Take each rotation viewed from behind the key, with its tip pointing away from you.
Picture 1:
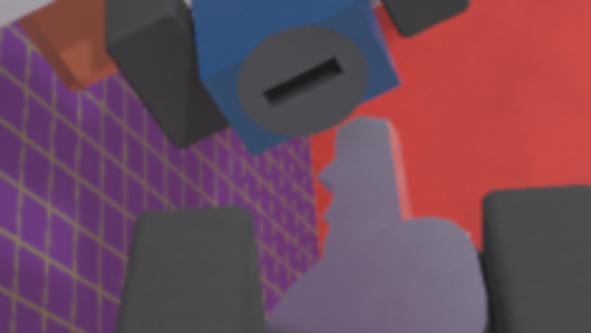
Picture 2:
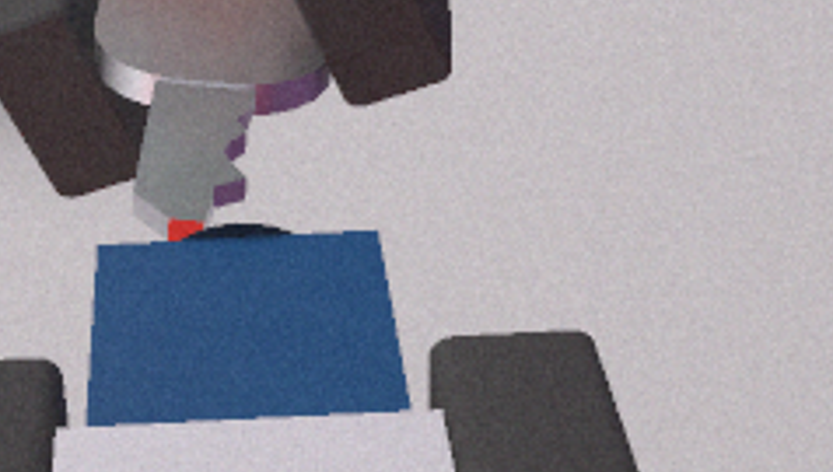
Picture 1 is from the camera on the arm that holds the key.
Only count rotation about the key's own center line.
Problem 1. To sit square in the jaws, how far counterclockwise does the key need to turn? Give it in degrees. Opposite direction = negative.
-28
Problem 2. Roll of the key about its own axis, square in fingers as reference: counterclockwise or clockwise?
Counterclockwise
